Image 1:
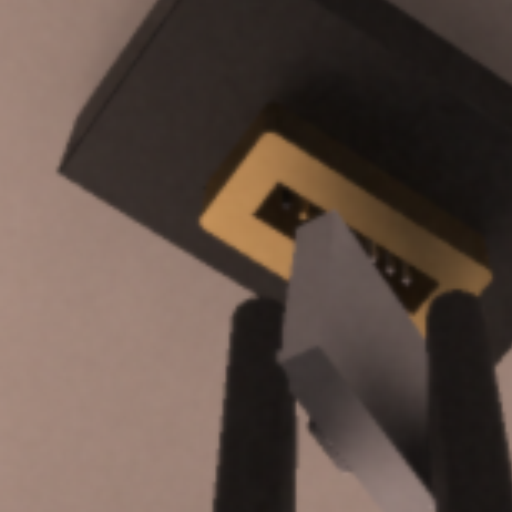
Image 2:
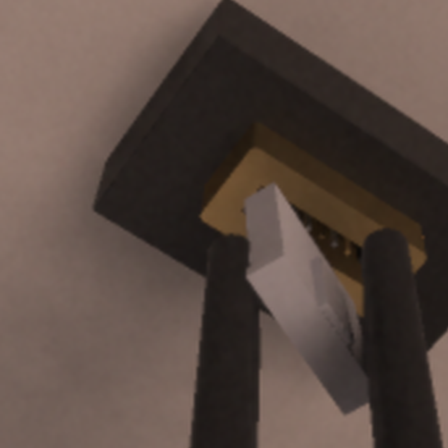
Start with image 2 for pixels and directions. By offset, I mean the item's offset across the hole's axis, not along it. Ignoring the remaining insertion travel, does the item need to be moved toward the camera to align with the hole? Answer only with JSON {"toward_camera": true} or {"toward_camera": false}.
{"toward_camera": false}

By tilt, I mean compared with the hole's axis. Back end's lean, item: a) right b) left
a

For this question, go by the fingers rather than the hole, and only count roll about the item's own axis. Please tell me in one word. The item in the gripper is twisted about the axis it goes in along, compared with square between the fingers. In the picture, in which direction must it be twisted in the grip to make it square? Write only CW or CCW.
CW

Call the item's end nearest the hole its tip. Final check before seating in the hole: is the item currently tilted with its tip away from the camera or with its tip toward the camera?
It is tilted with its tip 5° away from the camera.

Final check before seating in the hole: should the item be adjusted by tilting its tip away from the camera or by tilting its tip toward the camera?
It should be adjusted by tilting its tip 5° toward the camera.

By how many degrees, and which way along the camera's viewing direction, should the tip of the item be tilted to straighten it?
5° toward the camera

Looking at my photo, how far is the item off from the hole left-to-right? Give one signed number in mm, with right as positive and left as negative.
-2.3 mm

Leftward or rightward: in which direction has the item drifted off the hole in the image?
Leftward

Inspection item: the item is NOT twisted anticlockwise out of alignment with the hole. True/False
True
